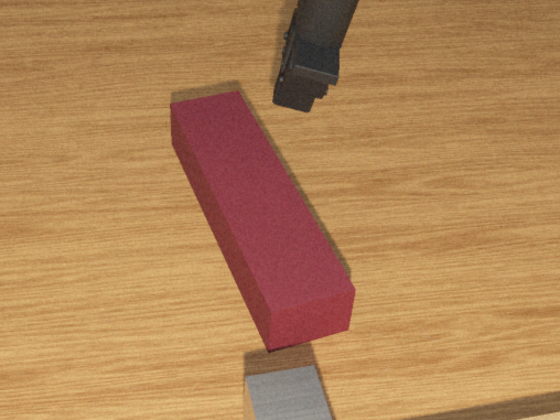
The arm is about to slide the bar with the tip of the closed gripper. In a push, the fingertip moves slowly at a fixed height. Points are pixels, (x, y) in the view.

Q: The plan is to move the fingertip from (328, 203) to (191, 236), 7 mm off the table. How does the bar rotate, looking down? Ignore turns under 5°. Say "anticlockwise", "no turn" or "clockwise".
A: clockwise
